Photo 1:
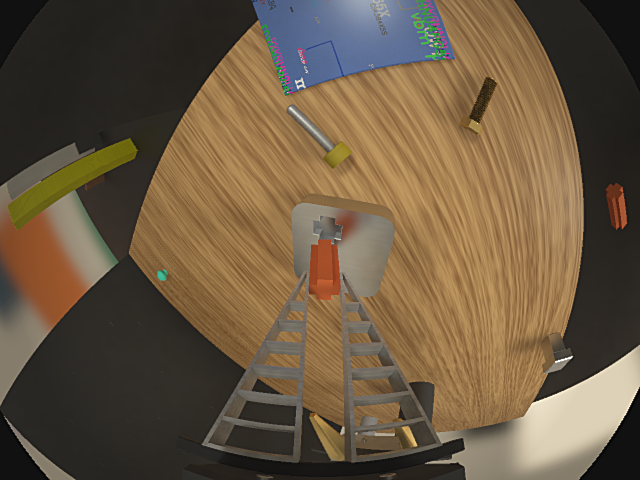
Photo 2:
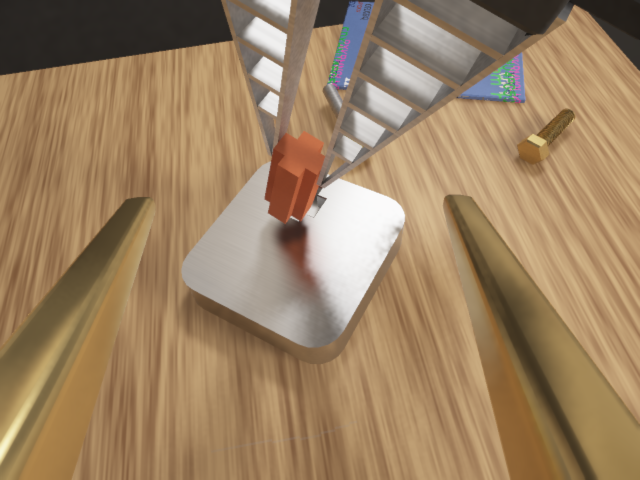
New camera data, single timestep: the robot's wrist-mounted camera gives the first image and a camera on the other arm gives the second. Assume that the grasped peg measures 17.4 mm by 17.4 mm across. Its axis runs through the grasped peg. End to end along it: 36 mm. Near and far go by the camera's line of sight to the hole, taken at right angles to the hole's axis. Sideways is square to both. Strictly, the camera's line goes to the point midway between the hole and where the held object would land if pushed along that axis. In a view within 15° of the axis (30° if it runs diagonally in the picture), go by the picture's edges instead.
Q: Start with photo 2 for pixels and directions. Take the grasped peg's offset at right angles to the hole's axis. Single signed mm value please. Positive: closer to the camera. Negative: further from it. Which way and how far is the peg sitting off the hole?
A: 9
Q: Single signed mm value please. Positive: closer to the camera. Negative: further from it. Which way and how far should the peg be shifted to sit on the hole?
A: -9
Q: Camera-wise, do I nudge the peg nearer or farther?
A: farther
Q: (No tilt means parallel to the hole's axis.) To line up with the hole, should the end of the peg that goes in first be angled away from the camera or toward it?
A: toward
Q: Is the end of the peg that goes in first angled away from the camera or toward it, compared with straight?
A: away
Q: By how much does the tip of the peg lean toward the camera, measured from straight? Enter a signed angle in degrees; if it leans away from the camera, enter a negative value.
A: -12°
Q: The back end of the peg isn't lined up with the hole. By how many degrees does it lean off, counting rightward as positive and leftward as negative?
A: +12°
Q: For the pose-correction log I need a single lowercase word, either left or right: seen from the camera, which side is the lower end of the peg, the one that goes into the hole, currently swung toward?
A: left
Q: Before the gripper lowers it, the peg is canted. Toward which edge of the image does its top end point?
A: Right
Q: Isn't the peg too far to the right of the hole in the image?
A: No
